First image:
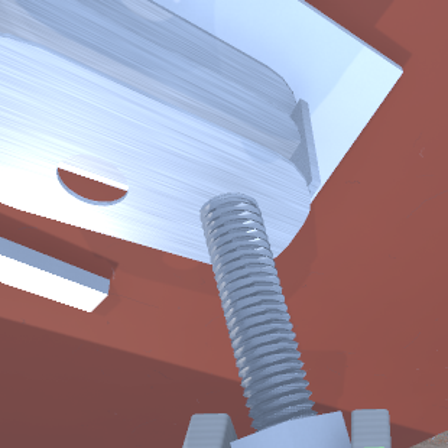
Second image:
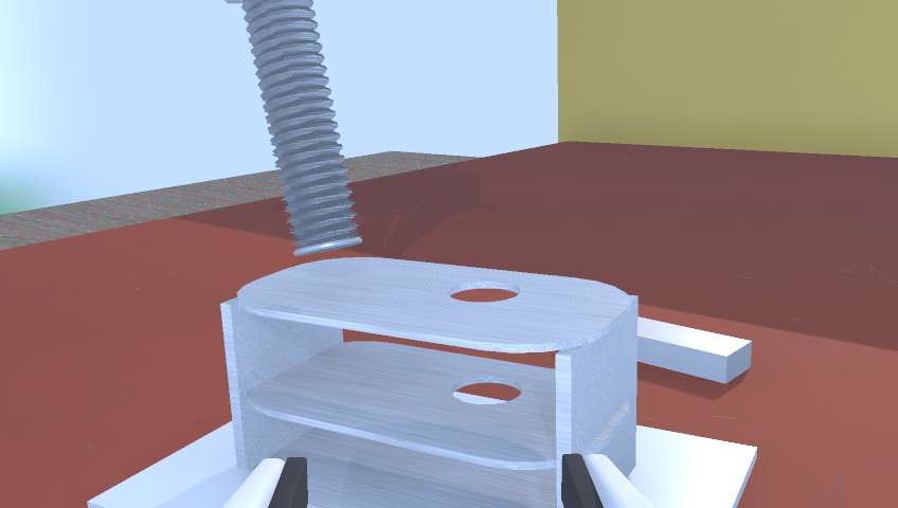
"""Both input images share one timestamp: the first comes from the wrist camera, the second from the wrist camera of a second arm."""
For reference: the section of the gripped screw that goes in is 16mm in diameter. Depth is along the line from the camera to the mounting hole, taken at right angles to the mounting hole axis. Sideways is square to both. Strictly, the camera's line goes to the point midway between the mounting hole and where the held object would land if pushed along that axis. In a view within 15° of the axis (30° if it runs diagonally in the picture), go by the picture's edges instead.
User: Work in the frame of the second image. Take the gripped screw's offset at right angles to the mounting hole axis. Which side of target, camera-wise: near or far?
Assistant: Far.

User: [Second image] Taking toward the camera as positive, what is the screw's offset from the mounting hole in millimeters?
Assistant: -3 mm

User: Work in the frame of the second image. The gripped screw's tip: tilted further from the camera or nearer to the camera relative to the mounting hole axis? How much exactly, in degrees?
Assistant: Nearer, 15°

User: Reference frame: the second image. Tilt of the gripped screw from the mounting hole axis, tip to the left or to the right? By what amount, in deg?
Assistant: Right, 9°

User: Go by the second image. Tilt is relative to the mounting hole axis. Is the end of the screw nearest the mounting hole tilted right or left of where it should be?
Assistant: right
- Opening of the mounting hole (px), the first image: x=93, y=181
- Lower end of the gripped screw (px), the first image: x=229, y=209
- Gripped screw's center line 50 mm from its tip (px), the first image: x=275, y=385
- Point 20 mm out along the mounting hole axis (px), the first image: x=82, y=236
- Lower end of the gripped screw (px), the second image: x=328, y=249
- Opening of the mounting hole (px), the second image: x=483, y=291
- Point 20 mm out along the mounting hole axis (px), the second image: x=481, y=203
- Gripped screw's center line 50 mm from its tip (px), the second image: x=283, y=31
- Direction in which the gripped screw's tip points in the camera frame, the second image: [0.21, 0.98, -0.02]
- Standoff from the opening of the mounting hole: 11 mm
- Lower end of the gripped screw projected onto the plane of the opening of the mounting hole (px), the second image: x=331, y=295
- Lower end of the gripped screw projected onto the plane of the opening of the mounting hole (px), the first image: x=229, y=183

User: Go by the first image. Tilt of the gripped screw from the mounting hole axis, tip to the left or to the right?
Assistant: Left

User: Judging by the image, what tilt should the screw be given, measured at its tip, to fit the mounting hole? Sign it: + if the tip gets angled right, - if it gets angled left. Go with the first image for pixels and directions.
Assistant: 14°
